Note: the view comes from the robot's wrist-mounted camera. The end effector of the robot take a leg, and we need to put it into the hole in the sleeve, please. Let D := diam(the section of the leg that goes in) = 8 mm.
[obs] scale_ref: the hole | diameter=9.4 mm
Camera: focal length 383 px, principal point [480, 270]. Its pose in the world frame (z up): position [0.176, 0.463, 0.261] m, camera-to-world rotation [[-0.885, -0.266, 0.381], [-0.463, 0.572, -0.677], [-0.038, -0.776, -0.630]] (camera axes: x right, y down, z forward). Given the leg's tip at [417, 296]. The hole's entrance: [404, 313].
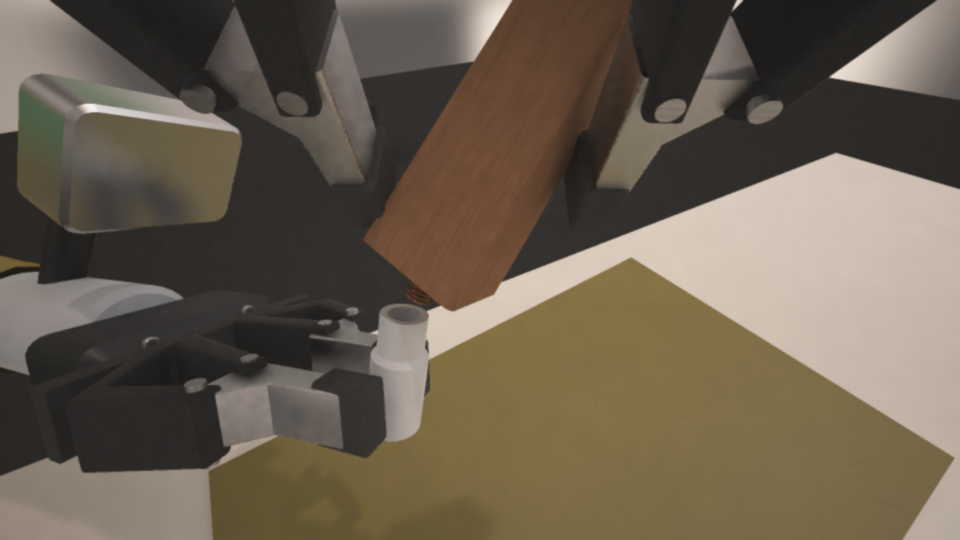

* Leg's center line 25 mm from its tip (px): [462, 222]
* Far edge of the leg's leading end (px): [418, 290]
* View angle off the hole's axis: 65°
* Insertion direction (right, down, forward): [-0.15, 0.94, 0.30]
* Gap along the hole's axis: 4.0 mm
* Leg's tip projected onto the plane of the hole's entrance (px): [415, 310]
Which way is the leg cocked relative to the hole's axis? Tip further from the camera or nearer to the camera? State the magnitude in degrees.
5° further
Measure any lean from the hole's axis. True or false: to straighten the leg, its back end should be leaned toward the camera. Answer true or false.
false
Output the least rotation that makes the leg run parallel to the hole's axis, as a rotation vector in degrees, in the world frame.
[-8, 19, 9]
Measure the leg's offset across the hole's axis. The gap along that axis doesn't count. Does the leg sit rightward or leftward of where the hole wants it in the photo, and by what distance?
Rightward, 2.9 mm
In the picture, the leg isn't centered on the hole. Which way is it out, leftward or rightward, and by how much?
Rightward, 2.9 mm
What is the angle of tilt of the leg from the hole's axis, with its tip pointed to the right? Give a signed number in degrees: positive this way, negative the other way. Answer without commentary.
-22
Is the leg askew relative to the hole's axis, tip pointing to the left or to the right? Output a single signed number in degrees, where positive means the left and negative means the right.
+22
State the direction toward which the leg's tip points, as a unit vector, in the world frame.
[0.36, 0.50, -0.79]
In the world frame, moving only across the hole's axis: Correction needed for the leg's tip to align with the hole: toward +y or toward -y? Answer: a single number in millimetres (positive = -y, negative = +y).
-3.8
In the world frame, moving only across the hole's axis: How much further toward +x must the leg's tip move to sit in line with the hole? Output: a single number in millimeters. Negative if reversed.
+0.7
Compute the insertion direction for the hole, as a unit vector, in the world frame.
[0.00, 0.41, -0.91]
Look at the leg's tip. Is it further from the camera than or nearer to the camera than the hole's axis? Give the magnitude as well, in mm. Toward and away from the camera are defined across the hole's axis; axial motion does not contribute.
3.1 mm further
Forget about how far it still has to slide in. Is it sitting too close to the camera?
No
